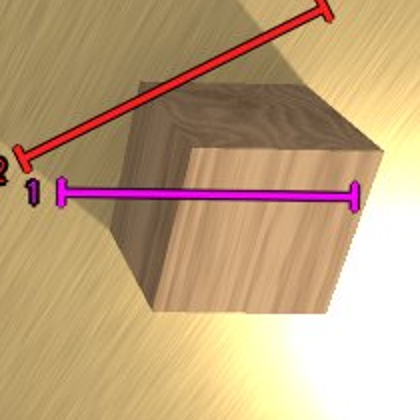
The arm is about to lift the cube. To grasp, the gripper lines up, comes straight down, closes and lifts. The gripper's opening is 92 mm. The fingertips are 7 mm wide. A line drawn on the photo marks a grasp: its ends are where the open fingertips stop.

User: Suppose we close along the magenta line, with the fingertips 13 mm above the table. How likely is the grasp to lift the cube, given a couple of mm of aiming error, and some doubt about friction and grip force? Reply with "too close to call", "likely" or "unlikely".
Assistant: likely
